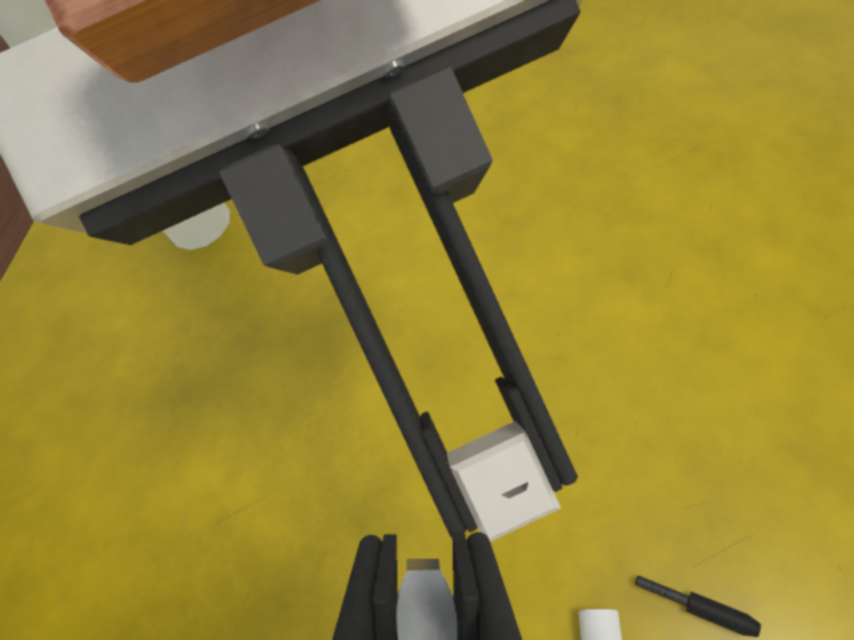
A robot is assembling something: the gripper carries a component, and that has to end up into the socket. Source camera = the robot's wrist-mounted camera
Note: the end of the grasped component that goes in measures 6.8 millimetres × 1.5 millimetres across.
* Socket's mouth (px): [516, 491]
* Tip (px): [422, 561]
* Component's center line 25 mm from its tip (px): [426, 627]
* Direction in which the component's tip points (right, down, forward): [-0.03, -0.03, 1.00]
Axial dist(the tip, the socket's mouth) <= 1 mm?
No
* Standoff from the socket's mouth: 16.2 mm
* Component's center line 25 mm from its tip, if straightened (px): [424, 624]
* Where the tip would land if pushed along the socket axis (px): [421, 533]
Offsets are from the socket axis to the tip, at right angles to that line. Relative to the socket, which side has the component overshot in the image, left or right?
Left
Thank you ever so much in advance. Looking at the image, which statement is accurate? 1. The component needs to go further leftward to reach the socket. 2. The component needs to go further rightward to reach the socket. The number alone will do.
2
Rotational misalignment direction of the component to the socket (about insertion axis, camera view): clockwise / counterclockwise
clockwise
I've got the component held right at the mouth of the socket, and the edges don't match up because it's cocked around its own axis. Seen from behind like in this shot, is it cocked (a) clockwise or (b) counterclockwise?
a
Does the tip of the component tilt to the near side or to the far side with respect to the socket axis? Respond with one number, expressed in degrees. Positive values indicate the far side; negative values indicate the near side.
-1
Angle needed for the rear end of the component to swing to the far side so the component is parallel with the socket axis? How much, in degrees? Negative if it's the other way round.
-1
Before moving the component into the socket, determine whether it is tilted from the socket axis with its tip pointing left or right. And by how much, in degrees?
0°
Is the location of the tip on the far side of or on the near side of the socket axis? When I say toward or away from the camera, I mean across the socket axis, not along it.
Far side
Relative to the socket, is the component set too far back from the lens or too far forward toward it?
Too far back from the lens, 3.4 mm.
